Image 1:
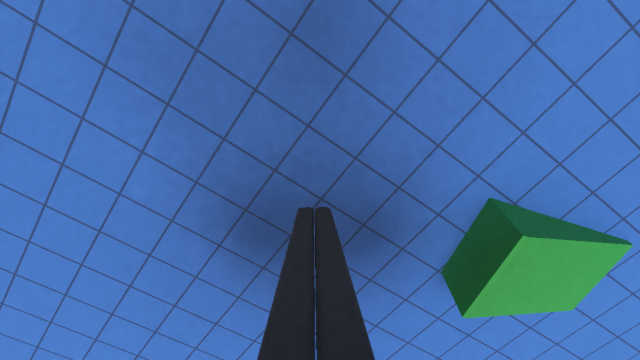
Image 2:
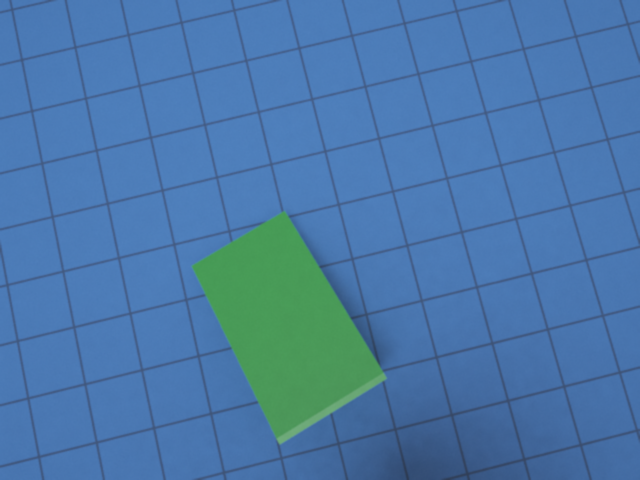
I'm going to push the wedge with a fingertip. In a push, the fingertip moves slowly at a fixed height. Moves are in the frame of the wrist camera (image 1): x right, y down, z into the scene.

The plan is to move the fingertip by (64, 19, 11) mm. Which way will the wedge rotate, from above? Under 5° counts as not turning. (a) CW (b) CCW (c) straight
c
